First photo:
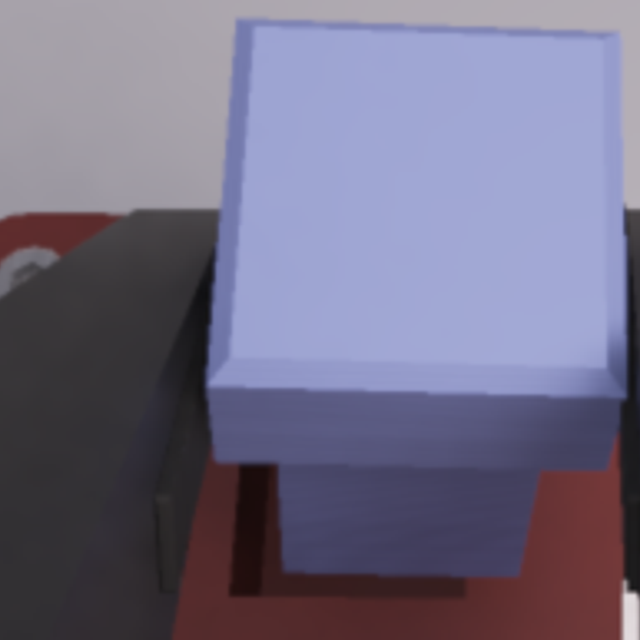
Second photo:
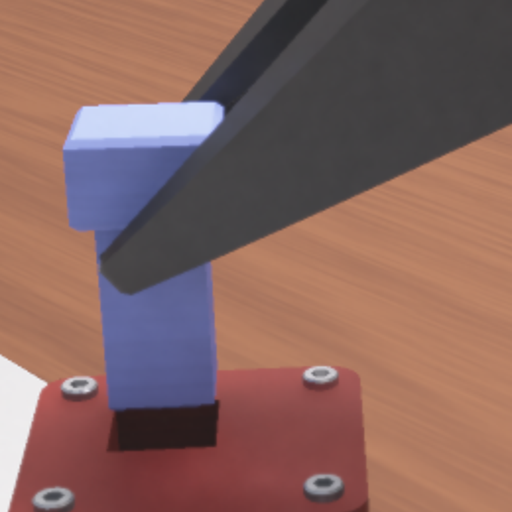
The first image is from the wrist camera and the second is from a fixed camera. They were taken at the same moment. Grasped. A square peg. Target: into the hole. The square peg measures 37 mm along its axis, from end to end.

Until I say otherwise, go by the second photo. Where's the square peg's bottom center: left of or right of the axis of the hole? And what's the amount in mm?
Right, 0.4 mm
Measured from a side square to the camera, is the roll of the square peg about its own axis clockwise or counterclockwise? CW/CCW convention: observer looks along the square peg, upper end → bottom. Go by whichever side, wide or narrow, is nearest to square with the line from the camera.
Clockwise
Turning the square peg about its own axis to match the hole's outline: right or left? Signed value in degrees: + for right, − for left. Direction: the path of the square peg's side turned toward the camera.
-1
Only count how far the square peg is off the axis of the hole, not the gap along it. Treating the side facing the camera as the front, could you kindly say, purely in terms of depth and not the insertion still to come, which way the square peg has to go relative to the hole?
Toward the front
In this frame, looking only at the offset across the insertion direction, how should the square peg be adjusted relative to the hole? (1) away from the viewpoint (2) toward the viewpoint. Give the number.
2
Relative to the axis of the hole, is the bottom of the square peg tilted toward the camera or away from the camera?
Toward
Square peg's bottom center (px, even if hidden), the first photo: (404, 463)
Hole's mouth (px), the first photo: (353, 482)
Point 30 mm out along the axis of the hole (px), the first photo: (317, 282)
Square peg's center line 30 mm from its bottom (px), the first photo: (419, 254)
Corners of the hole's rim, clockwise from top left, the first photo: (247, 370), (472, 373), (465, 599), (228, 596)
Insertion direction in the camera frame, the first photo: [-0.01, 0.55, 0.84]
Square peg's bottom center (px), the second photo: (164, 389)
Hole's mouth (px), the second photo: (164, 425)
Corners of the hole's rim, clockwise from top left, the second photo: (115, 404), (219, 399), (216, 447), (106, 452)
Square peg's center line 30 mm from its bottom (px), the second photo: (149, 174)
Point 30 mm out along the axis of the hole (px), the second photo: (148, 214)
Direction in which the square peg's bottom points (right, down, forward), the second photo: [0.00, 0.95, 0.32]
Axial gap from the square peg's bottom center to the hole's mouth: 3.6 mm
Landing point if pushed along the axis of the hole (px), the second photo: (166, 414)
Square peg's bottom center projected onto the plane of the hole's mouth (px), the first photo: (407, 484)
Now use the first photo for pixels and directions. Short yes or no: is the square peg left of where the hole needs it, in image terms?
No
